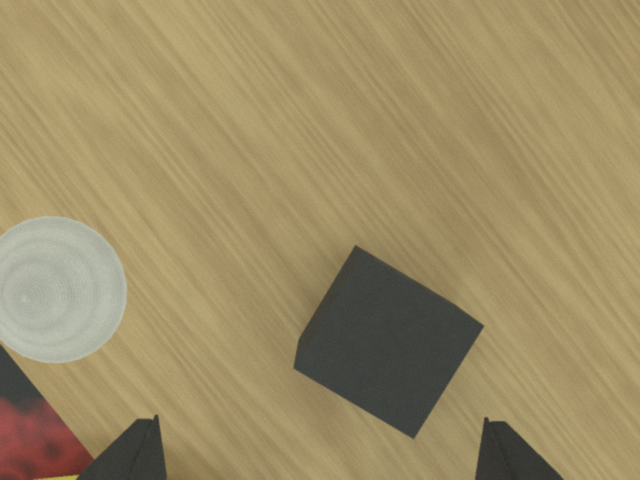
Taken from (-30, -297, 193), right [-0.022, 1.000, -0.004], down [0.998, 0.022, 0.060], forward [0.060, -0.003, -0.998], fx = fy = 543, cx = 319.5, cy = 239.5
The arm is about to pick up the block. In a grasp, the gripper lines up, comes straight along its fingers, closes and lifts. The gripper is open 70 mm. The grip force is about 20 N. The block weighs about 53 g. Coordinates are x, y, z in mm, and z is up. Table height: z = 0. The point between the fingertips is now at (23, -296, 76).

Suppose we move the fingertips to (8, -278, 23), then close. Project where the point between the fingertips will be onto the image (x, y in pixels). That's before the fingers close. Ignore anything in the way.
(379, 328)

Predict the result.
It's held firmly, and lifts cleanly.
